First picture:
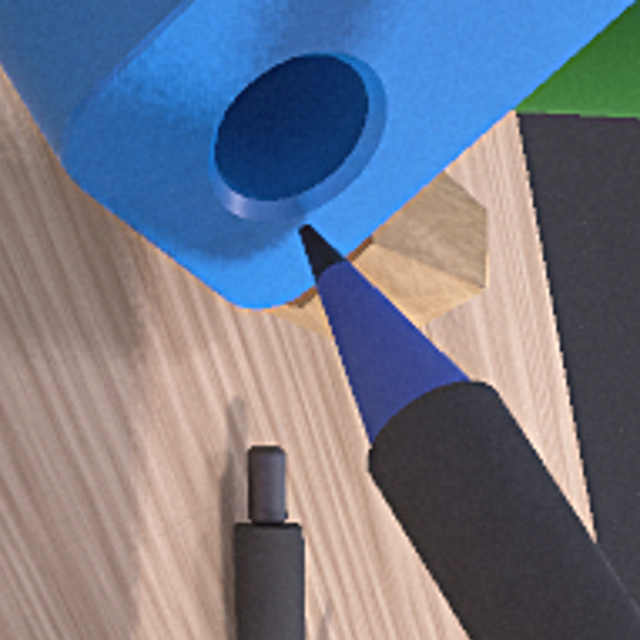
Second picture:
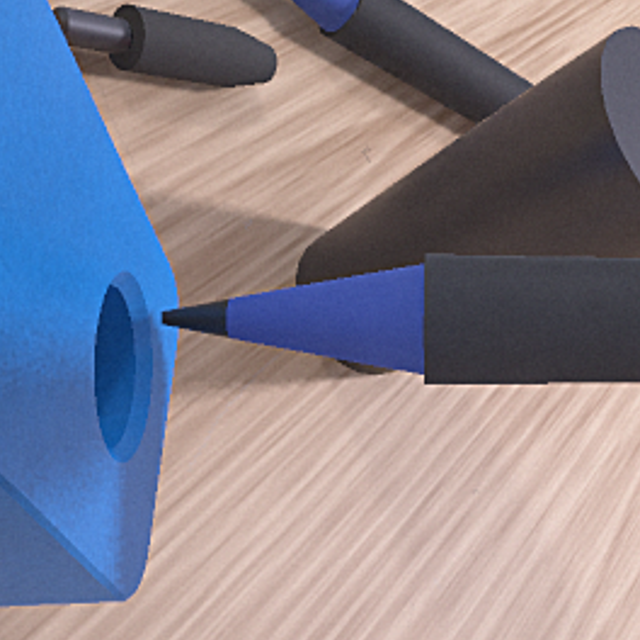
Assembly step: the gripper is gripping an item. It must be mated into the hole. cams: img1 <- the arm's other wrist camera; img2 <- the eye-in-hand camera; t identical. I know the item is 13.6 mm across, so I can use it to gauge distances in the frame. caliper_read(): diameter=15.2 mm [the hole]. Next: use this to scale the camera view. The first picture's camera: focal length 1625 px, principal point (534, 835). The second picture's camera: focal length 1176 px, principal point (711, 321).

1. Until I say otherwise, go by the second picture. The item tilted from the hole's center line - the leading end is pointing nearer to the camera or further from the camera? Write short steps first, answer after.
If it were straight, the item would be seen about 76° from end-on
It's seen about 77° from end-on
Its back end leans 77 - 76 = 1° further from the camera, so its leading end points nearer to the camera
=> nearer

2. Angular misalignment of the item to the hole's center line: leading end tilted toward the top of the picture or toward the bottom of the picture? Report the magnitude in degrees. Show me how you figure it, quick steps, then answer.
Leading end at (162, 318)
30 mm back along its center line: (468, 319)
If it were straight, that would be at (468, 318)
The difference has a component of 1.5 px toward the bottom of the picture
At about 9.56 px/mm, that's 1.5 / 9.56 = 0.2 mm
Its back end leans asin(0.2 / 30) = 0° that way
=> 0°

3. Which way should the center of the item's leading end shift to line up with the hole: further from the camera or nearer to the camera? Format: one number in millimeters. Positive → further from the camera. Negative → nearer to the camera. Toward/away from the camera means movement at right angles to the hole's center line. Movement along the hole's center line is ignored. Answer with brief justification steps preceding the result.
The second picture: leading end at (162, 318), hole at (125, 366)
The first picture: leading end at (305, 229), hole at (299, 140)
Let g be the gap along the axis, d the offset away from the second picture's camera, and s the offset downward in the second picture
s ≈ -4.7 mm
In the second picture it looks 3.3 mm out along the axis: 0.96 g + 0.27 d + 0.01 s = 3.3
In the first picture it looks -4.2 mm across the axis (right is positive): -0.83 d - 0.56 s = -4.2
Solving: g = 1.2 mm, d = 8.2 mm
=> -8.2

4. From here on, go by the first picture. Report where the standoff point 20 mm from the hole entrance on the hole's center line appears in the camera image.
(409, 301)

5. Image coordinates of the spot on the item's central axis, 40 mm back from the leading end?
(513, 561)

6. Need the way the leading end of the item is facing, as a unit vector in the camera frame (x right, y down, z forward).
[-0.49, -0.82, 0.29]

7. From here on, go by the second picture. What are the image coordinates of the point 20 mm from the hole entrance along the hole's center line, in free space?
(349, 365)

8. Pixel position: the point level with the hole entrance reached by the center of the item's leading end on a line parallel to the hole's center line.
(151, 318)

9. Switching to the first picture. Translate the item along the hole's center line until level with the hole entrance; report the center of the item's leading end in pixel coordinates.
(299, 221)

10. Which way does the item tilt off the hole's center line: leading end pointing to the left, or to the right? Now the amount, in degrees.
right, 1°

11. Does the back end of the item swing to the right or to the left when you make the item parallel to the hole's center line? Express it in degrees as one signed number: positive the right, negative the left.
1
